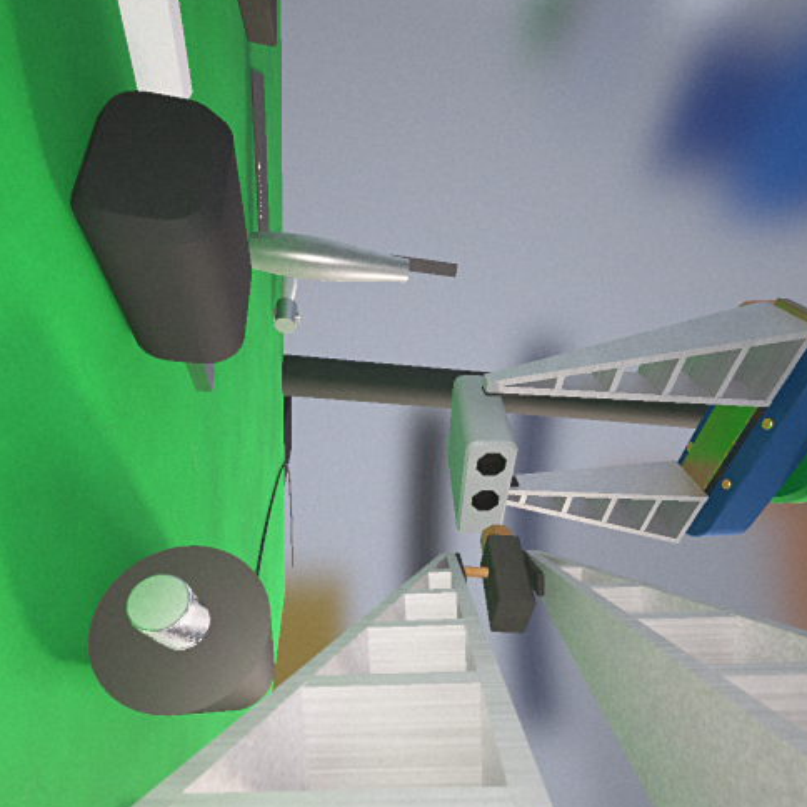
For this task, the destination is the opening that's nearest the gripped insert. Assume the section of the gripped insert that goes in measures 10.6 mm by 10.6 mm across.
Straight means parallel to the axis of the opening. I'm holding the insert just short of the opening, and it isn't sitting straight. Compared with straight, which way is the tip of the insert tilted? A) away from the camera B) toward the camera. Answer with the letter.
A
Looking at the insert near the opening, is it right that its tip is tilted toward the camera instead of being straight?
No
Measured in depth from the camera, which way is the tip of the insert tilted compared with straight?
Away from the camera
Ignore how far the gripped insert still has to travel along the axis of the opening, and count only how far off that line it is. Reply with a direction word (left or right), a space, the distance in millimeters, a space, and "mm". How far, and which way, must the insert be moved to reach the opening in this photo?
left 1.2 mm
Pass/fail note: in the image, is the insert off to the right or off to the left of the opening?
Off to the right
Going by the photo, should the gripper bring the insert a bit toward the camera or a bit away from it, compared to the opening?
A bit away from the camera, 4.5 mm.
